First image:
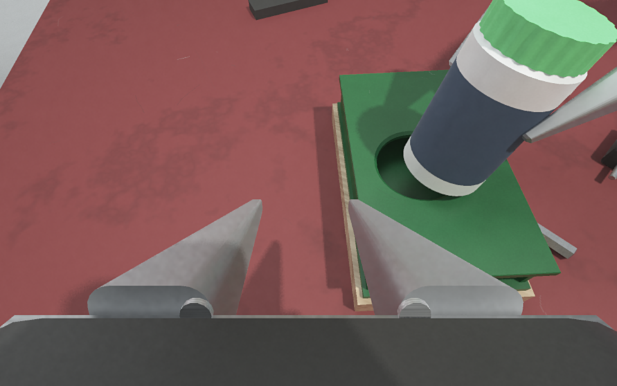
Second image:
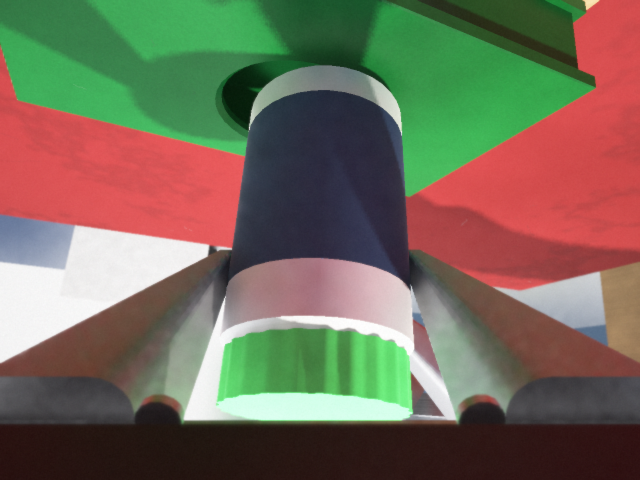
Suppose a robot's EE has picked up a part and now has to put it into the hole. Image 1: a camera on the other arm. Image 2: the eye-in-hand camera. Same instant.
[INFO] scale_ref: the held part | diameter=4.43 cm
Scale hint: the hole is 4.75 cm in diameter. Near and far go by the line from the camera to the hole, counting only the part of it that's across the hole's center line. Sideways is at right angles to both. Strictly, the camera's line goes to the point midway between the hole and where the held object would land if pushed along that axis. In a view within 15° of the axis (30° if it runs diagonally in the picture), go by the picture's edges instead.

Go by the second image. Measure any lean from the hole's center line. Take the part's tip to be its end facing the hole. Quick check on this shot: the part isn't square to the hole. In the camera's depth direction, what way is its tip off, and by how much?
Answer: Away from the camera, 11°

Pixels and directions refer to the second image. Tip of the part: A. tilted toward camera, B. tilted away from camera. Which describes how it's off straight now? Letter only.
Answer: B

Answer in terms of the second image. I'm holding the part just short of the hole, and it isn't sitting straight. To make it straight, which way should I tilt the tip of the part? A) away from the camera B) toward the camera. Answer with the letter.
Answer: B

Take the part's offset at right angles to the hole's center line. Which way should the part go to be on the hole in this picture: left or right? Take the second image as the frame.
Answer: left

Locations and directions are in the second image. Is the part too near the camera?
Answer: Yes

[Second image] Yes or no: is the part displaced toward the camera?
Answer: Yes

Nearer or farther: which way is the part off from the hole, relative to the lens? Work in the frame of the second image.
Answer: Nearer
